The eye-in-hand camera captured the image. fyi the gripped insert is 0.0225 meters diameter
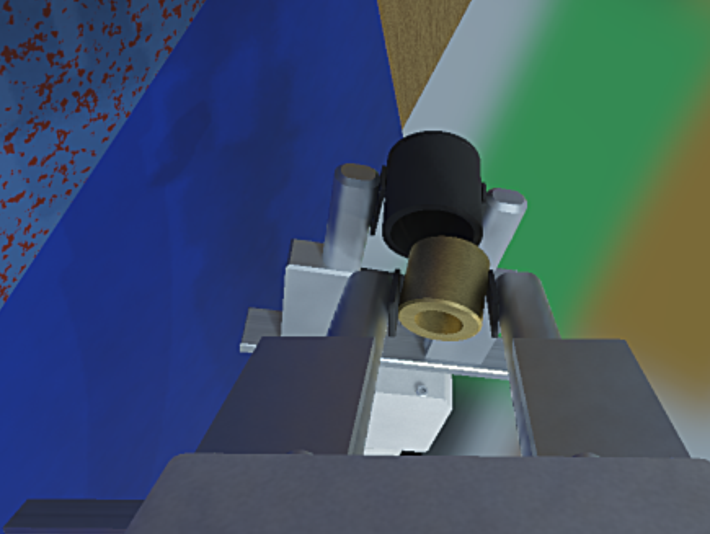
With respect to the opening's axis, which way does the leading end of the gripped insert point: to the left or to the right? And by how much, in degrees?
right, 8°
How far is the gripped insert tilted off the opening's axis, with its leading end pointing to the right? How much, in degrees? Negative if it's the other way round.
8
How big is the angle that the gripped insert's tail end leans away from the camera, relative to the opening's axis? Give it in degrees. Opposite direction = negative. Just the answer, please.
0
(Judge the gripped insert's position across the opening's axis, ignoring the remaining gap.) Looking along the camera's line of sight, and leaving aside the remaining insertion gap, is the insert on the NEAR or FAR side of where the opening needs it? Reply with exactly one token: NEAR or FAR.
FAR
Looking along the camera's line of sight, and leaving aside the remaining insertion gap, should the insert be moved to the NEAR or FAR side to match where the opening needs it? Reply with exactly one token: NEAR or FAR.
NEAR
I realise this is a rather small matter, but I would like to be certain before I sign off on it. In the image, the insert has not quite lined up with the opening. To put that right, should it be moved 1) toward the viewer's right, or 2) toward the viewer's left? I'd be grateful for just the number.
2
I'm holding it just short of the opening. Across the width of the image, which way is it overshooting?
To the right.
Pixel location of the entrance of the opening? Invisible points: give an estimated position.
(432, 235)
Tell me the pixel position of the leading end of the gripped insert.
(449, 260)
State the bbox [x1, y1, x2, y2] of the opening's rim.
[390, 209, 474, 258]
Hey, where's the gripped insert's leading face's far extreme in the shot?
(449, 281)
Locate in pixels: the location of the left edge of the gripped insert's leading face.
(410, 254)
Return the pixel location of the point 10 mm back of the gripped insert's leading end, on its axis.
(444, 291)
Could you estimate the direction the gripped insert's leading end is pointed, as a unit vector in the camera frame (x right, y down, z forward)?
[0.16, -0.83, 0.54]
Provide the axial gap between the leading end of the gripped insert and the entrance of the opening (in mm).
6.3 mm
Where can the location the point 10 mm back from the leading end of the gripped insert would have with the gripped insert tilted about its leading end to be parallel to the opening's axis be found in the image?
(449, 291)
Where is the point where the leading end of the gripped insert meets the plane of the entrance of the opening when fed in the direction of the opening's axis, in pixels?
(449, 241)
